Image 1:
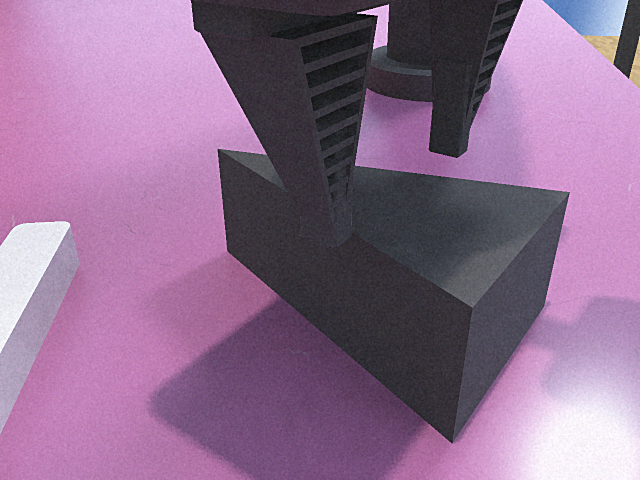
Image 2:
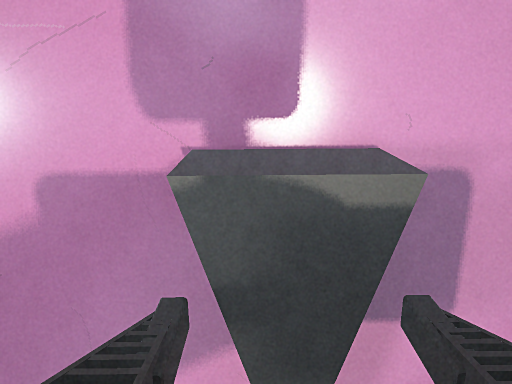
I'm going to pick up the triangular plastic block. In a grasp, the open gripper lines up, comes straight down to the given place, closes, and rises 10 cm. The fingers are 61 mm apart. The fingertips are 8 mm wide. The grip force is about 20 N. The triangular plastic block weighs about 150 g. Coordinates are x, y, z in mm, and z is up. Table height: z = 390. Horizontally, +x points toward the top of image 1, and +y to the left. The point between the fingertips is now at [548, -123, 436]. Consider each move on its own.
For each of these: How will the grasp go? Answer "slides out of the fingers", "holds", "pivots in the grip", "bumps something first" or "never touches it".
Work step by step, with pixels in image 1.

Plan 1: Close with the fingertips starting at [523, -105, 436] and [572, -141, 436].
Open fingertips: [335, 230] and [442, 155]
Their height above the table: 46 mm
Way in: clear.
Between the pads: nothing. They close 4 mm short of it.
Answer: never touches it

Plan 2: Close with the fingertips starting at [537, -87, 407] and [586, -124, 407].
Open fingertips: [272, 293] and [381, 215]
Their height above the table: 17 mm
Way in: clear.
The fingers overlap it by 25 mm from their tips.
Width at the pads: 33 mm
Once gripped, the pads press on it about 20° from head-on.
Weight: about 150 g
Center of mass: [398, 265], 25 mm horizontally from the middle of where it's gripped
The pads can hold that.
Answer: holds

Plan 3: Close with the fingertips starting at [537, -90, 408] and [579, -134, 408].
Open fingertips: [283, 291] and [414, 223]
Their height above the table: 18 mm
Way in: clear.
The fingers overlap it by 24 mm from their tips.
Width at the pads: 39 mm
Once gripped, the pads press on it about 20° from head-on.
Weight: about 150 g
Center of mass: [398, 265], 17 mm horizontally from the middle of where it's gripped
The pads can hold that.
Answer: holds

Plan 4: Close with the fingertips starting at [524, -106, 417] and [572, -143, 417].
Open fingertips: [338, 291] and [443, 208]
Their height above the table: 27 mm
Way in: clear.
The fingers overlap it by 15 mm from their tips.
Width at the pads: 48 mm
Once gripped, the pads press on it about 20° from head-on.
Weight: about 150 g
Center of mass: [398, 265], 2 mm horizontally from the middle of where it's gripped
The pads can hold that.
Answer: holds

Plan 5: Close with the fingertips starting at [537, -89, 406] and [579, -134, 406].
Open fingertips: [280, 294] and [411, 225]
Their height above the table: 16 mm
Way in: clear.
The fingers overlap it by 26 mm from their tips.
Width at the pads: 38 mm
Once gripped, the pads press on it about 20° from head-on.
Weight: about 150 g
Center of mass: [398, 265], 18 mm horizontally from the middle of where it's gripped
The pads can hold that.
Answer: holds

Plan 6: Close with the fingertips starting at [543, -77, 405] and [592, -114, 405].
Open fingertips: [242, 285] and [354, 211]
Their height above the table: 15 mm
Way in: clear.
The fingers overlap it by 27 mm from their tips.
Width at the pads: 25 mm
Once gripped, the pads press on it about 20° from head-on.
Weight: about 150 g
Center of mass: [398, 265], 36 mm horizontally from the middle of where it's gripped
The pads can hold that.
Answer: holds
